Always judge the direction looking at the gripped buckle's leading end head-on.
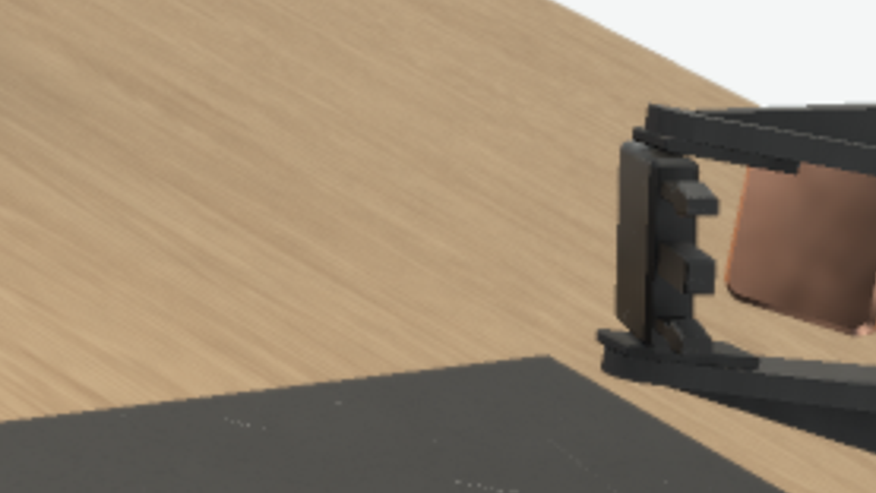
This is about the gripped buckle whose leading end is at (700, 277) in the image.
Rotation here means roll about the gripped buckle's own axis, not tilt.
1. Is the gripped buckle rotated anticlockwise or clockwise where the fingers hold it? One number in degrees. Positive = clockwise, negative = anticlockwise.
-9
